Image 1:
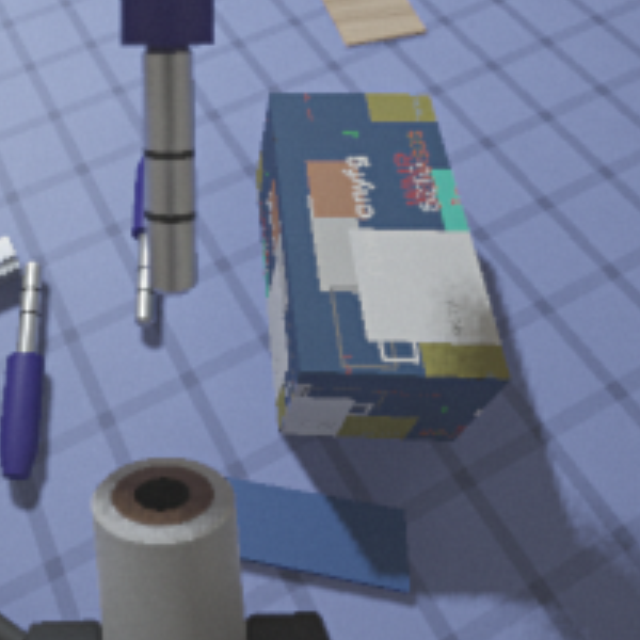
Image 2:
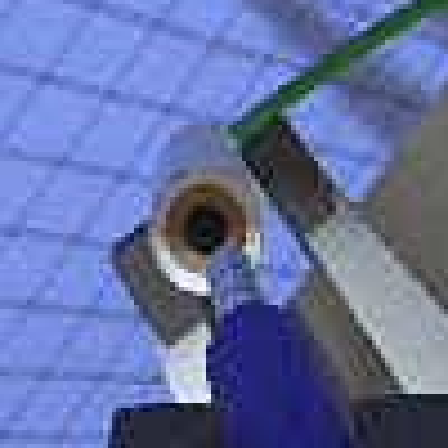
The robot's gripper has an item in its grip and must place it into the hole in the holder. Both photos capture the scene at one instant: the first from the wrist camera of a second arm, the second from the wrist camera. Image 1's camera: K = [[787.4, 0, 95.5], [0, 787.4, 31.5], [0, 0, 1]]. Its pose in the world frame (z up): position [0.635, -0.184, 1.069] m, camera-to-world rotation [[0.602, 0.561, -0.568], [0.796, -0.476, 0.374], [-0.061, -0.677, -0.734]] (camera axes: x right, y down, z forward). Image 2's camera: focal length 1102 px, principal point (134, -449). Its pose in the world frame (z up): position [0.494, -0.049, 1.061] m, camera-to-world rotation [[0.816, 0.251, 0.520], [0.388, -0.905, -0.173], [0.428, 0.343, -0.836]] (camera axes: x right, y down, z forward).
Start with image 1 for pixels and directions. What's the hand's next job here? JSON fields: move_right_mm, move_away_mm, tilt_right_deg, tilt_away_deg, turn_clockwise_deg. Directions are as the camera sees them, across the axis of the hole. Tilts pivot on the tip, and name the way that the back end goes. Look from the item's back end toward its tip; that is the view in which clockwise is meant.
{"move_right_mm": -3.3, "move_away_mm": 0.2, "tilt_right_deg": -4, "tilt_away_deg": 2, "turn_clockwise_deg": 0}
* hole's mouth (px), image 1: (162, 494)
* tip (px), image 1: (172, 289)
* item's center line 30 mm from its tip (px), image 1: (167, 44)
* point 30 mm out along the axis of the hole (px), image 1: (141, 250)
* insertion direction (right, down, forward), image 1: [0.08, 1.00, 0.00]
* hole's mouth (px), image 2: (205, 229)
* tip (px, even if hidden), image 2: (229, 271)
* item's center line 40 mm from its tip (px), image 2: (271, 404)
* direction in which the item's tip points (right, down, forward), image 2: [-0.02, 0.30, 0.95]
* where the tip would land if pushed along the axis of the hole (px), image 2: (223, 216)
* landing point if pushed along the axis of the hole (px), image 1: (189, 493)
